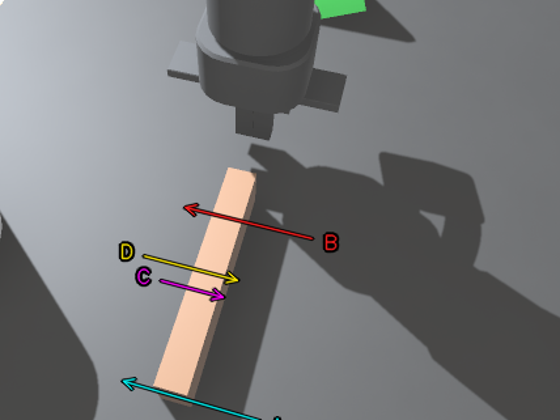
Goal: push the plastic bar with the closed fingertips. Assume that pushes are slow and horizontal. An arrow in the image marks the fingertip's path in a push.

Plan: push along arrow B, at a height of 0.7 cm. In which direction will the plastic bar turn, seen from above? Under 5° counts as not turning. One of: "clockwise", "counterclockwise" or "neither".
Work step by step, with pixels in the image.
The push goes from [312, 238] to [185, 207].
In the image, it goes mostly left.
The center of mass is at [210, 280]. Projected to the push's height, it's at [211, 285].
The push's line passes above the center of mass.
Pushing left, above the center of mass, turns it counterclockwise.
Answer: counterclockwise
